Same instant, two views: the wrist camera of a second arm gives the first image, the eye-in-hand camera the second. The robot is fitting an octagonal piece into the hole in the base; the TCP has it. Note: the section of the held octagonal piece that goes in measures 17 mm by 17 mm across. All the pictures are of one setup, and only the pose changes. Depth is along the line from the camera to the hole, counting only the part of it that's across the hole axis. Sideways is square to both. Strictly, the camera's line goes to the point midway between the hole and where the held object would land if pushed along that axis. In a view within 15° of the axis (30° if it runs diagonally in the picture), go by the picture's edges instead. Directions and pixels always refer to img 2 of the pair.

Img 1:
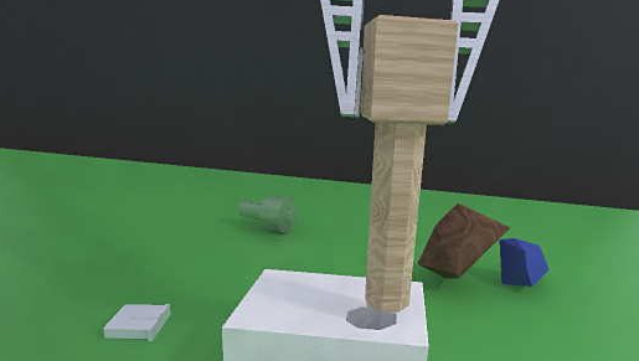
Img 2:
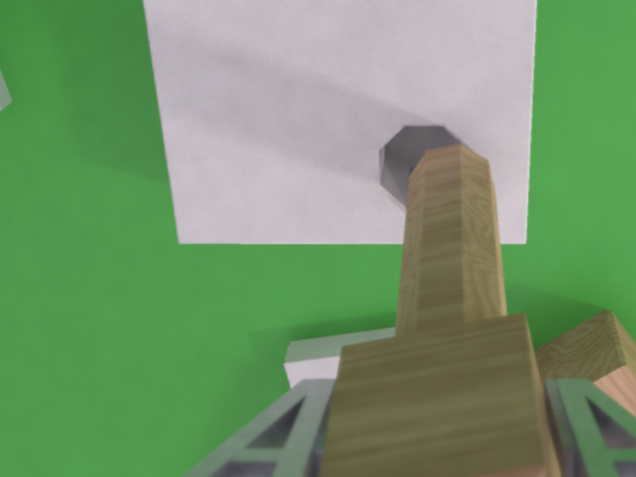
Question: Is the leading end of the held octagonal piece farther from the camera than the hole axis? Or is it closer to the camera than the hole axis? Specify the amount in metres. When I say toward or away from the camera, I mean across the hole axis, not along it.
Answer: 0.0002 m closer
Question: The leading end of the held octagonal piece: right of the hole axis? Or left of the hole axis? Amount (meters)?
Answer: 0.0061 m right
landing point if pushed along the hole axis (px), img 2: (452, 169)

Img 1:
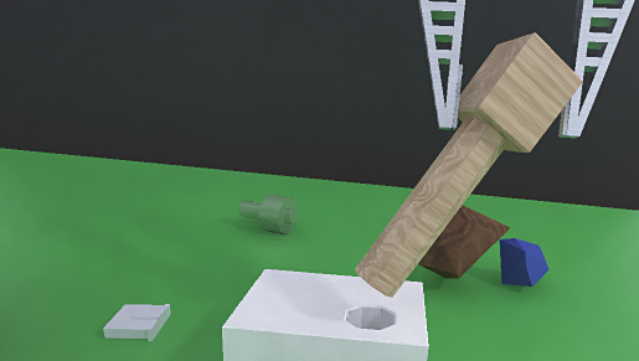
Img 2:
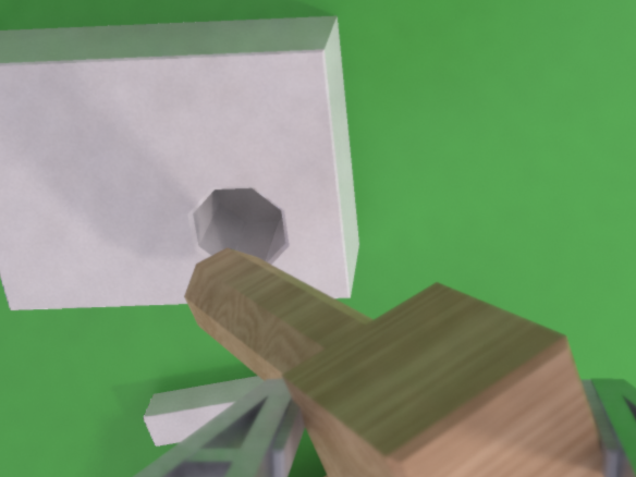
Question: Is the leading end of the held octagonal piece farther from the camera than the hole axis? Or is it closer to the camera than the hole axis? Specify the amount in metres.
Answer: 0.0044 m farther
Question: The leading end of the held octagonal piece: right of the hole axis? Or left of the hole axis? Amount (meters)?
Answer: 0.0027 m right
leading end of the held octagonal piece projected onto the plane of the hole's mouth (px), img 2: (243, 250)

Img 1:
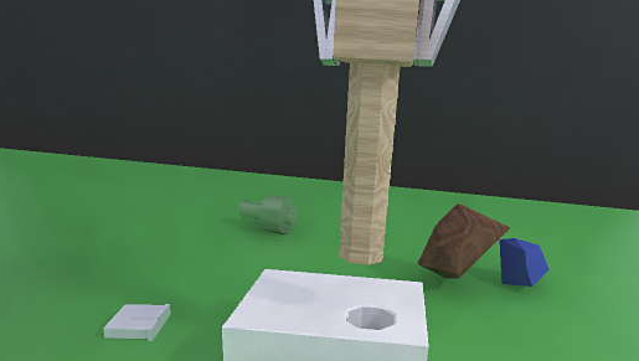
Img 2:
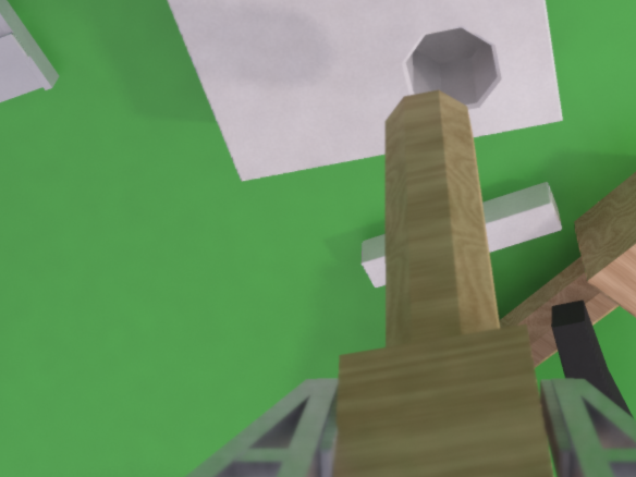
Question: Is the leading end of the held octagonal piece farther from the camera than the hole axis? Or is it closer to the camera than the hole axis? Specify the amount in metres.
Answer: 0.0013 m closer
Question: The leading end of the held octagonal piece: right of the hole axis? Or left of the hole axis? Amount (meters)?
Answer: 0.0057 m left
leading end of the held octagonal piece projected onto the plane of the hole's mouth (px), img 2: (426, 68)

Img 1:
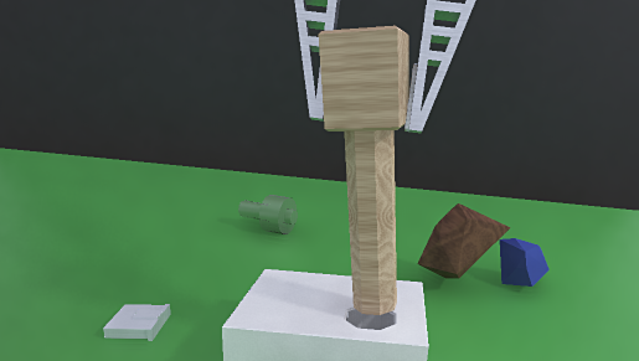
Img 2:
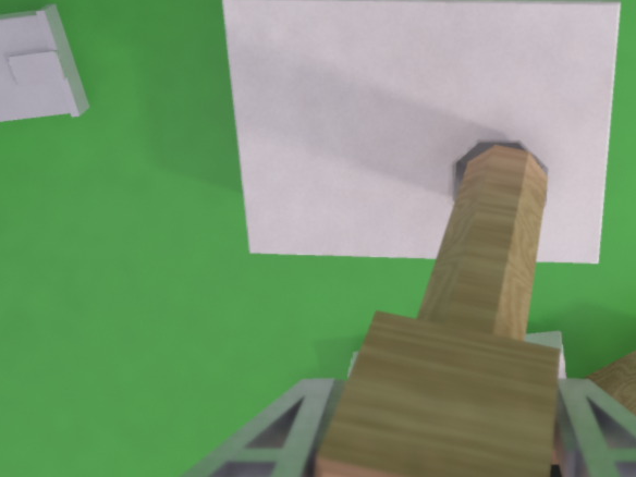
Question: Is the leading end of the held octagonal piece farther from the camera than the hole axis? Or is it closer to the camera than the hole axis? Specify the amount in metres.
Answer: 0.0023 m closer
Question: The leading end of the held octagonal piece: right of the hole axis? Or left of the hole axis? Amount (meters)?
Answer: 0.0016 m right
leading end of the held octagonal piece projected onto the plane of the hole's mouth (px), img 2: (505, 176)

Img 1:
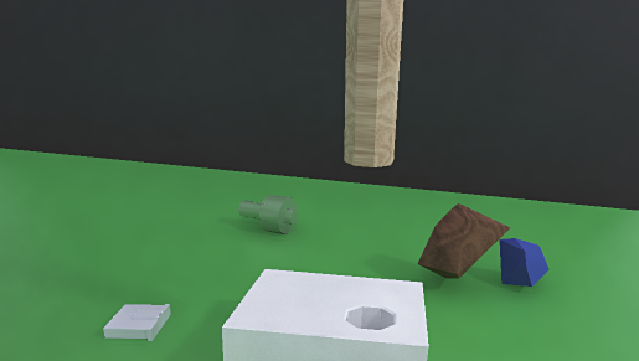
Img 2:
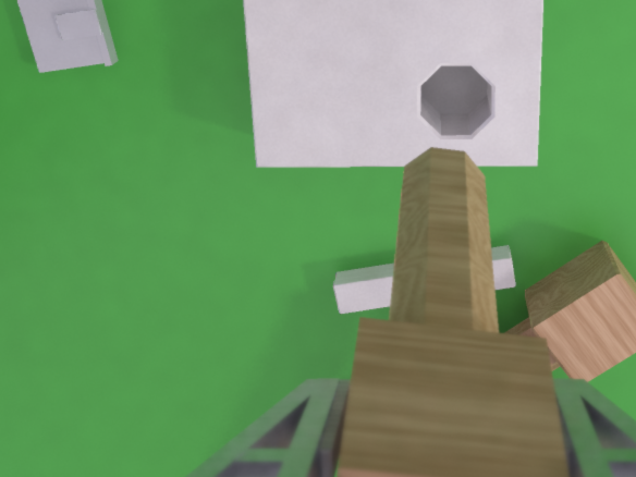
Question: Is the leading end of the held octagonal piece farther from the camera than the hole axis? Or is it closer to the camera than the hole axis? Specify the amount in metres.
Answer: 0.0010 m farther
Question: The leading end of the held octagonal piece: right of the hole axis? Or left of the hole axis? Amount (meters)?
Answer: 0.0045 m left
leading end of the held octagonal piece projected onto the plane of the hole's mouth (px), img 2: (439, 106)

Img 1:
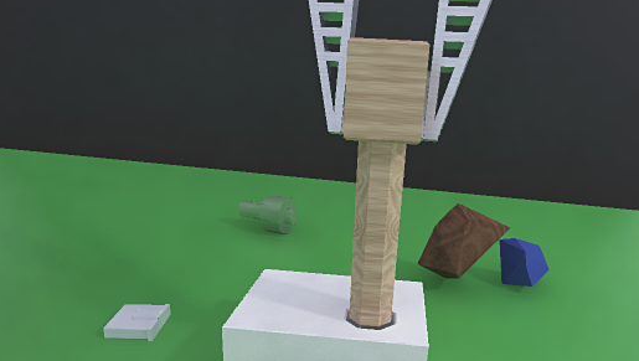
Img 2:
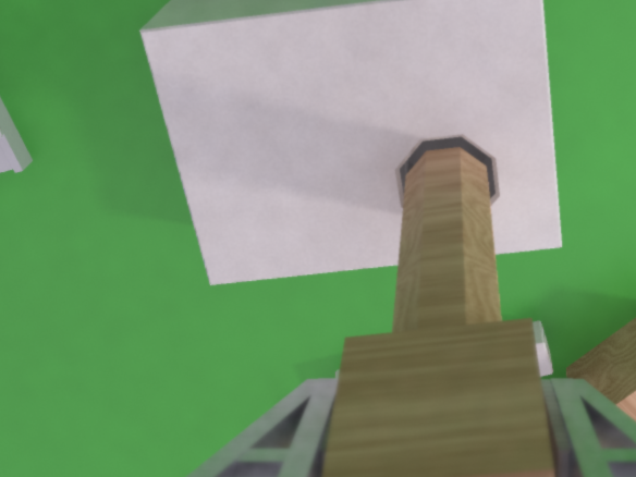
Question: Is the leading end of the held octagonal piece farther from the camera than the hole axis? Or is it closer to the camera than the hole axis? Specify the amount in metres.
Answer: 0.0004 m farther
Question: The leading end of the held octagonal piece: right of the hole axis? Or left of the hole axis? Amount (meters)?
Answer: 0.0001 m right
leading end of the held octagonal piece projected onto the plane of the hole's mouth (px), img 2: (448, 184)
